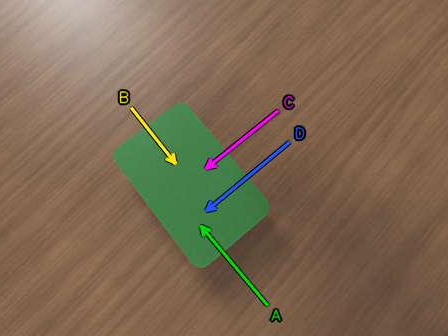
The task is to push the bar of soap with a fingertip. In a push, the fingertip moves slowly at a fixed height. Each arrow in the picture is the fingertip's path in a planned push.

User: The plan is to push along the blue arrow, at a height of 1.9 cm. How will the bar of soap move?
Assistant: It slides, and turns clockwise by about 35° (seen from above).
